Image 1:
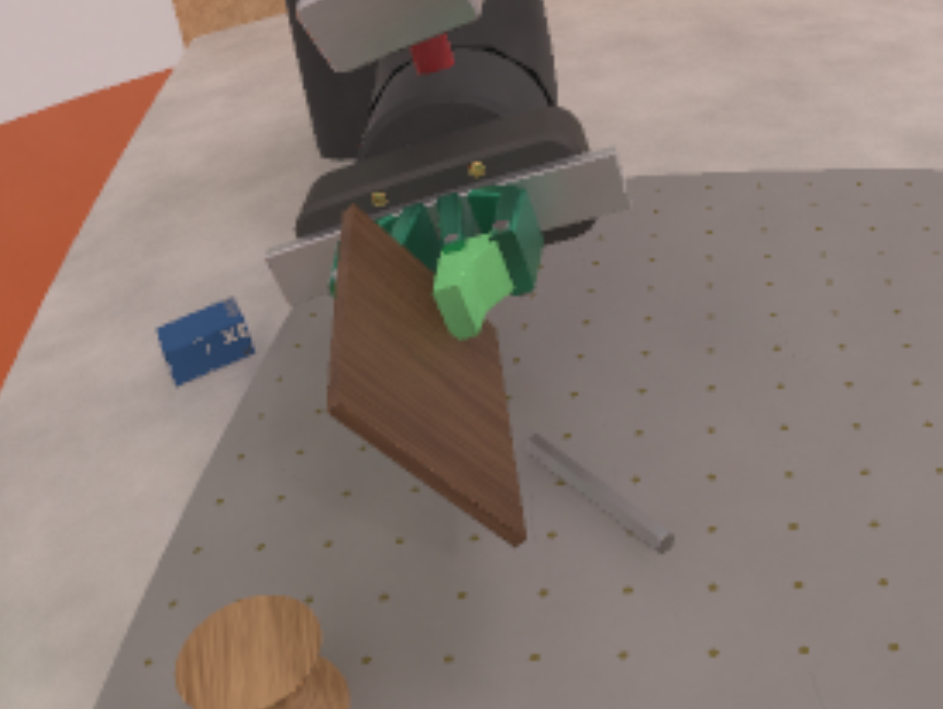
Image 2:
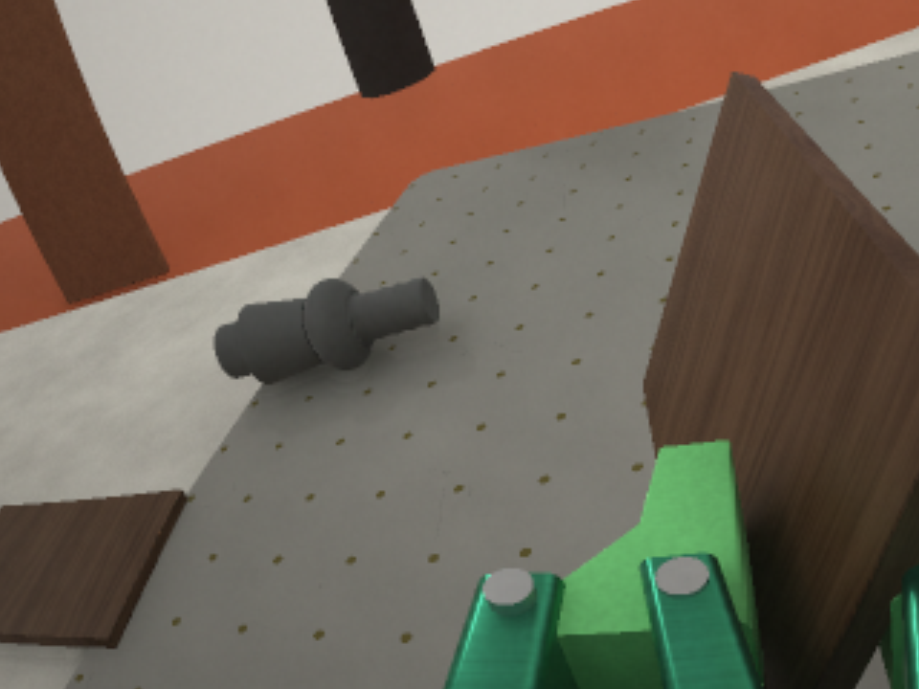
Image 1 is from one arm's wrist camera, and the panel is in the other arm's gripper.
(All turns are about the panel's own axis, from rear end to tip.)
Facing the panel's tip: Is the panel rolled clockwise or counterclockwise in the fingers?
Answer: counterclockwise

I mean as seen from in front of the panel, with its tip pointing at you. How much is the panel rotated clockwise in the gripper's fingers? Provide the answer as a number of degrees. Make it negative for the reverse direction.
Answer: -23

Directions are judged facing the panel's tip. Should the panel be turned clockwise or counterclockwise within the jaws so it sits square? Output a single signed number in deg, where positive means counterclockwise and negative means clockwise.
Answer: -23
